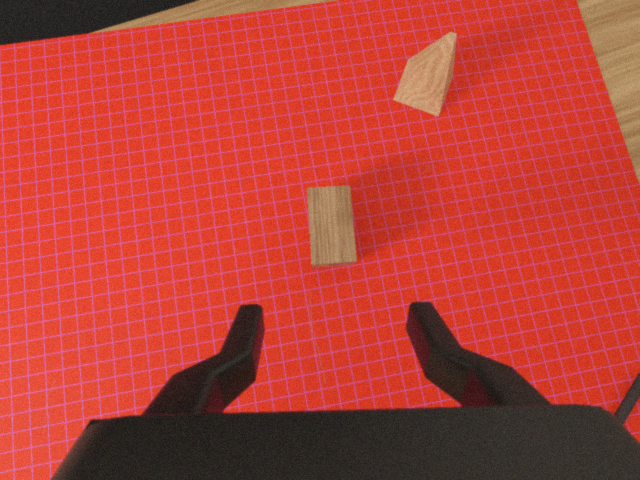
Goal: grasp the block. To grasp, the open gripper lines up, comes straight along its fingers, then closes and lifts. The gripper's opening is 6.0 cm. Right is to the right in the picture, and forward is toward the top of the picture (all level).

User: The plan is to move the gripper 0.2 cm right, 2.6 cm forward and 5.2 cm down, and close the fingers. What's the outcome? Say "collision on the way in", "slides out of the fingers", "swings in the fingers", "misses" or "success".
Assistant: success
